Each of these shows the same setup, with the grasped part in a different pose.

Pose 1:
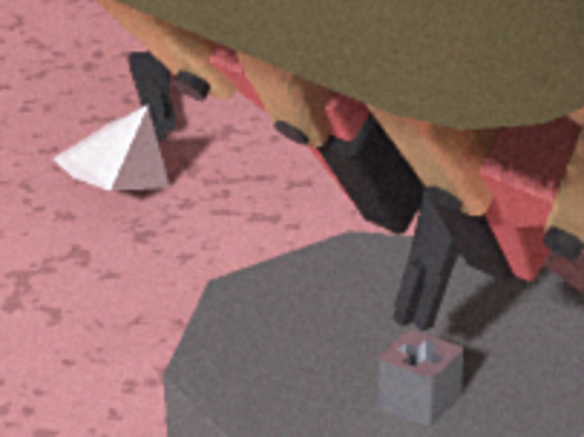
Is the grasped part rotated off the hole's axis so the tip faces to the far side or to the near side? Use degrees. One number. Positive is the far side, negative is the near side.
+8
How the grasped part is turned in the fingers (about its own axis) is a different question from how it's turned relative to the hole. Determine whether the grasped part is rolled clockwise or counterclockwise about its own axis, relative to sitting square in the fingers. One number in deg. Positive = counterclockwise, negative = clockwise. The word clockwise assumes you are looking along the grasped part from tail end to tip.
-16
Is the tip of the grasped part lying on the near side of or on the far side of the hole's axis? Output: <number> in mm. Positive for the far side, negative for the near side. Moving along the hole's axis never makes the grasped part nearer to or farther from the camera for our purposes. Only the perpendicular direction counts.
+0.3
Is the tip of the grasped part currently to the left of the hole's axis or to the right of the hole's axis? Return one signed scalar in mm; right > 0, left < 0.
-1.2
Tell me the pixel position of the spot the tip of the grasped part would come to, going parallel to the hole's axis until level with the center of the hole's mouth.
(412, 352)

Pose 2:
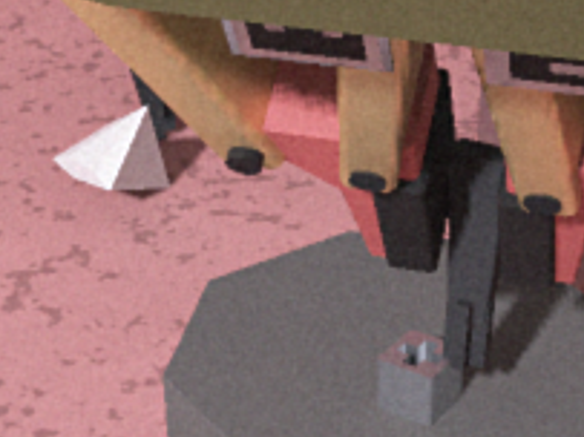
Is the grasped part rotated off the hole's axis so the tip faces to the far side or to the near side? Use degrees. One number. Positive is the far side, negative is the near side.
-2
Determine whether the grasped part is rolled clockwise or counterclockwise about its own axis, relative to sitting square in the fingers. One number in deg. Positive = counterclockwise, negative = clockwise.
-13
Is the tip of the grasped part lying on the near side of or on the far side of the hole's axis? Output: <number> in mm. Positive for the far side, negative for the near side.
-1.7
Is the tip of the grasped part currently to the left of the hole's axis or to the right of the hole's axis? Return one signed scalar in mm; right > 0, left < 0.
+6.2
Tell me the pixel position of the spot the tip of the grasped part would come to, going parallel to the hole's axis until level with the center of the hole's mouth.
(465, 361)

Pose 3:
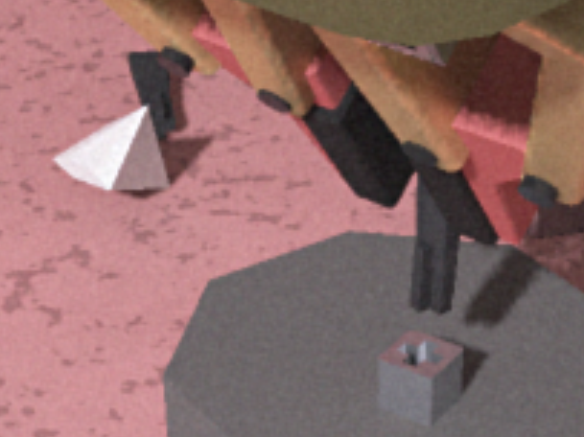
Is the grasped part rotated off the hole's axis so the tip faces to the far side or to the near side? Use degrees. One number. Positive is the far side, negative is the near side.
+2
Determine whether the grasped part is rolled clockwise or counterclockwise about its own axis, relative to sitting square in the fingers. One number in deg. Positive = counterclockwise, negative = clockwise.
-20
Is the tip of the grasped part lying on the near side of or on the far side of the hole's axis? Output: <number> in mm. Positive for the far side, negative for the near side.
+1.6
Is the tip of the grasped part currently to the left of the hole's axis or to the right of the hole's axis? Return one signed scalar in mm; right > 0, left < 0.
+1.2
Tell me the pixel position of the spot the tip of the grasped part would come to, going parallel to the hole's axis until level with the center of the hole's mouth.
(429, 347)

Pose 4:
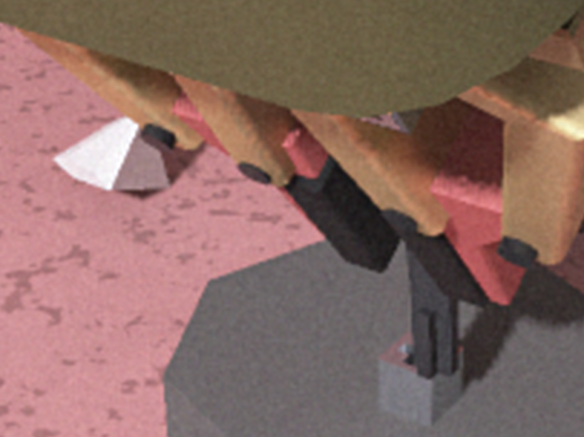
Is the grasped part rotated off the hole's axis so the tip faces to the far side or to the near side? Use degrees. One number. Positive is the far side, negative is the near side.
-1
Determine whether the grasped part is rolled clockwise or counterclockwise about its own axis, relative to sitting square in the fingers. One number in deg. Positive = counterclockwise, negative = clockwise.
0
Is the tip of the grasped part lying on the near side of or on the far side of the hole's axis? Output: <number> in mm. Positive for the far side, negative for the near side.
-3.9
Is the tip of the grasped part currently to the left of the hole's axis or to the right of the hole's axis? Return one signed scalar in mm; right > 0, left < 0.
+2.1
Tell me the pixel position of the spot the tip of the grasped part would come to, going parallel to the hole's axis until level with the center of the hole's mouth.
(435, 369)

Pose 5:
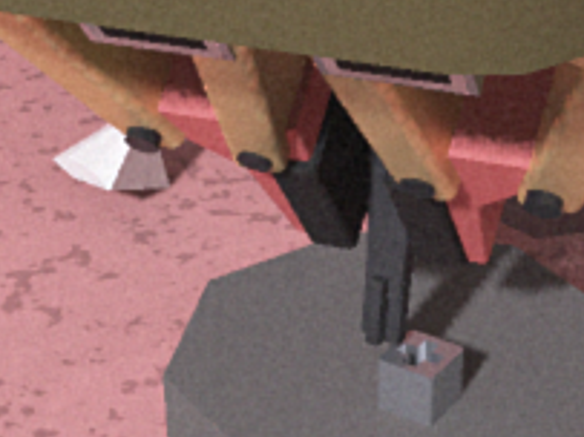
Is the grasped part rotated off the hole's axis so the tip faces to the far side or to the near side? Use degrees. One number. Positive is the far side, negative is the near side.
-2
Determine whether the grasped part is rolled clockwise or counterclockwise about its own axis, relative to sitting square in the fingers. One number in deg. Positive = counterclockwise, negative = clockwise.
-14
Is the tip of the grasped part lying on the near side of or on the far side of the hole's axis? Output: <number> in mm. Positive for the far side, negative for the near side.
+3.3
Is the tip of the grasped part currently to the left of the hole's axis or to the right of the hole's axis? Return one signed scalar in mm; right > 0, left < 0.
-5.4
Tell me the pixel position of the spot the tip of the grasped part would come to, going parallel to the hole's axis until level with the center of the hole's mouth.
(382, 339)

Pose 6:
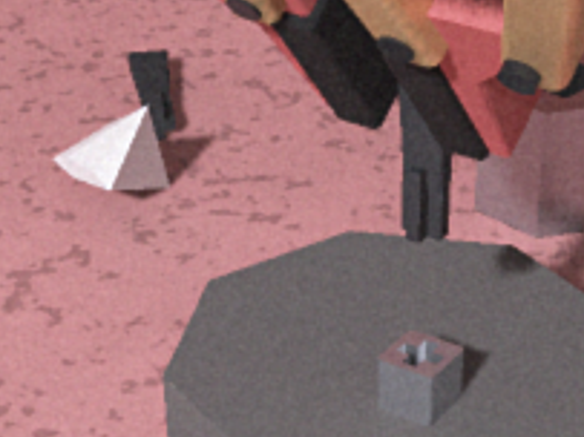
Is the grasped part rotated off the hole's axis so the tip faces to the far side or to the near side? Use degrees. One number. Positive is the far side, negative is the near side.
0
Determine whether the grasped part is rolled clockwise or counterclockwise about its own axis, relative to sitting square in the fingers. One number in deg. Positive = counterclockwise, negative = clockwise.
0
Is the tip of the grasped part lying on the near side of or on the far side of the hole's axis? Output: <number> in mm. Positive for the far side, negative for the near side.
0.0
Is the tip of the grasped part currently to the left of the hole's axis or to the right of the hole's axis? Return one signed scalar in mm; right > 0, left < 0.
0.0
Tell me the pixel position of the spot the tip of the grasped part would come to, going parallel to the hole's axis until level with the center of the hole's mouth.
(421, 353)

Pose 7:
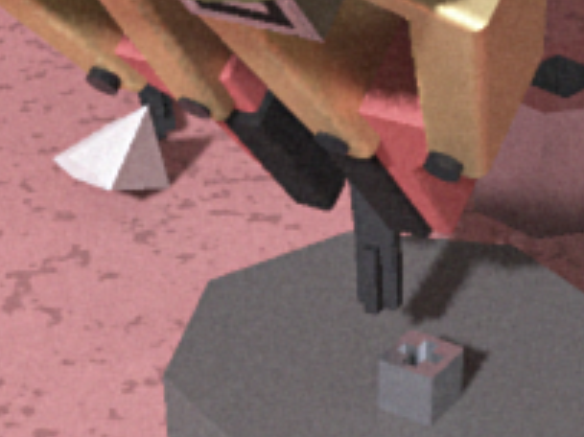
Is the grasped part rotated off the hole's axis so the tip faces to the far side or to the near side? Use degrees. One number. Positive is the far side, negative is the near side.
-1
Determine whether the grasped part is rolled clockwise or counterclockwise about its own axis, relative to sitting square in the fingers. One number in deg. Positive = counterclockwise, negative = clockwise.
+7
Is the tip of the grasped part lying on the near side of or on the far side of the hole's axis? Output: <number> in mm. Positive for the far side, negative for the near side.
+6.8
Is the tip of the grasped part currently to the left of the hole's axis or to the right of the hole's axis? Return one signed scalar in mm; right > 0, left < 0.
-5.9
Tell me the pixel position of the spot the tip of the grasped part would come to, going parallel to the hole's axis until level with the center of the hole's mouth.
(380, 326)

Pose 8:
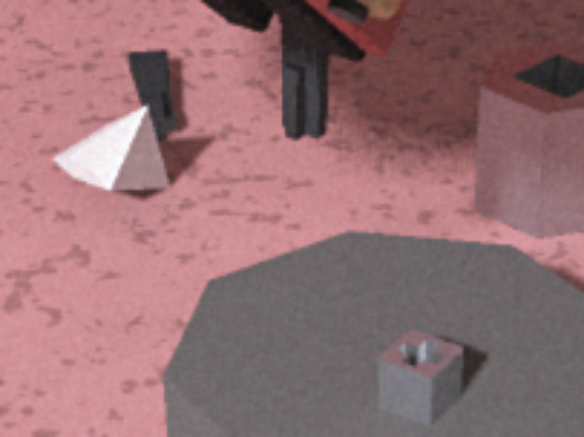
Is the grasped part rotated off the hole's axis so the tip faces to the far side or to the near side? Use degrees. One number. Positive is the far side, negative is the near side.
+1
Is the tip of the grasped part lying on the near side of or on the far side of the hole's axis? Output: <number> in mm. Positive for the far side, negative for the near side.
+12.5
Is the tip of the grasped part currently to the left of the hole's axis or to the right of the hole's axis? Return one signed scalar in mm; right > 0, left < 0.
-16.3
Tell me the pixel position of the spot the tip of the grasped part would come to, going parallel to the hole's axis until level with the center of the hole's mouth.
(307, 305)
